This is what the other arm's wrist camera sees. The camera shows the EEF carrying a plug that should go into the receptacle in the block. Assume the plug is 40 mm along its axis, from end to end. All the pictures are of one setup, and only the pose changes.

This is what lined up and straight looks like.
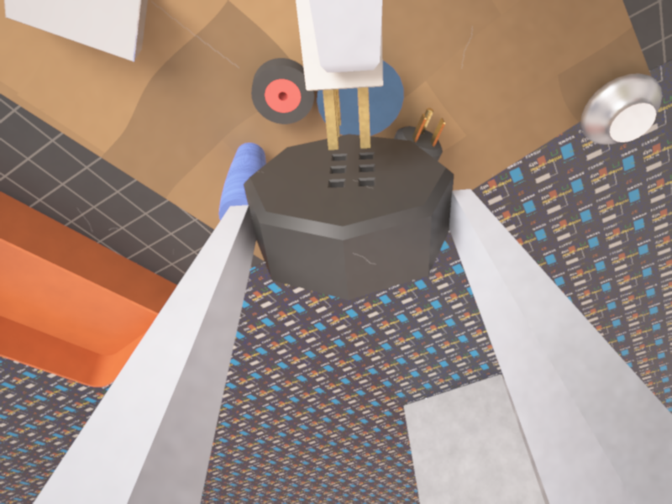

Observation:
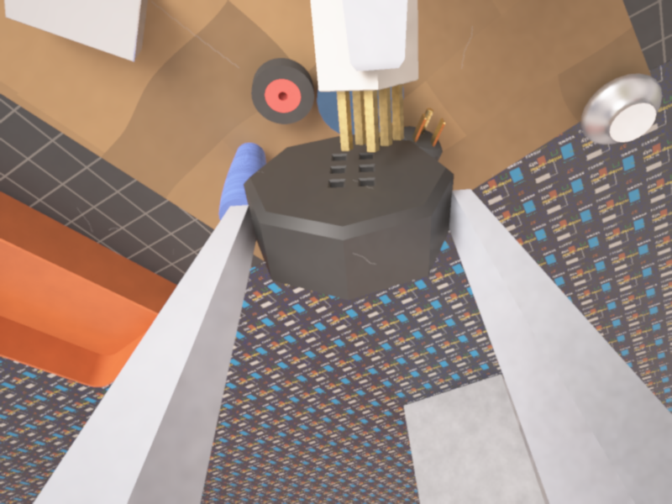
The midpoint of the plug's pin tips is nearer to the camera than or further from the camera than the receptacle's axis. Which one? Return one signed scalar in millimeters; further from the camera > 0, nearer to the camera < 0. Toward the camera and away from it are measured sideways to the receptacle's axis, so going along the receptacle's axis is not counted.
6.7
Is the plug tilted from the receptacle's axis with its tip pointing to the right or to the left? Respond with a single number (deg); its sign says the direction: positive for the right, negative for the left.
1
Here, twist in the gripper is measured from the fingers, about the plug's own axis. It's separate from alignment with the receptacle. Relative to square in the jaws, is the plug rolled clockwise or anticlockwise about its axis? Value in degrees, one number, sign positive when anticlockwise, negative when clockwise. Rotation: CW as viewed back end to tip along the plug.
-28
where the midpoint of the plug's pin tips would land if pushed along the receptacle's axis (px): (374, 157)
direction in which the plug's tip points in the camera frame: [0.08, 0.91, 0.41]
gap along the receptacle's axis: 4.0 mm
